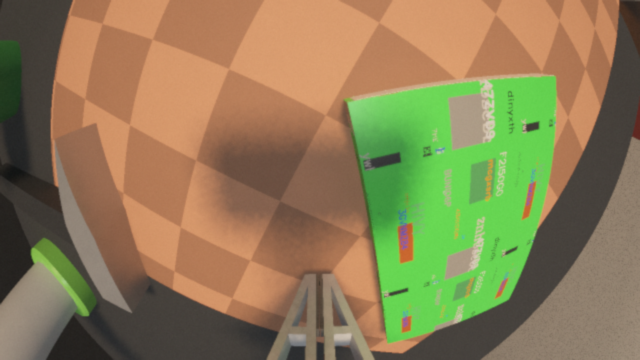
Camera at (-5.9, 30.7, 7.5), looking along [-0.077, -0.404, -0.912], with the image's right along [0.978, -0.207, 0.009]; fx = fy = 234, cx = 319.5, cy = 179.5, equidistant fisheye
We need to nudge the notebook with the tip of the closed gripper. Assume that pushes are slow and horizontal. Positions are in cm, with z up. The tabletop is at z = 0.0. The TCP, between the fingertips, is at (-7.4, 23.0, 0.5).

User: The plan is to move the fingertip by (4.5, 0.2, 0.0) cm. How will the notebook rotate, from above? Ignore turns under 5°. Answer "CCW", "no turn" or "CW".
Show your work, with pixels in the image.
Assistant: The push goes from (319, 278) to (420, 255).
In the image, it goes mostly right.
The center of mass is at (468, 240).
The push's line passes through the center of mass.
Pushing right, through the center of mass, slides it with almost no turn.
Answer: no turn
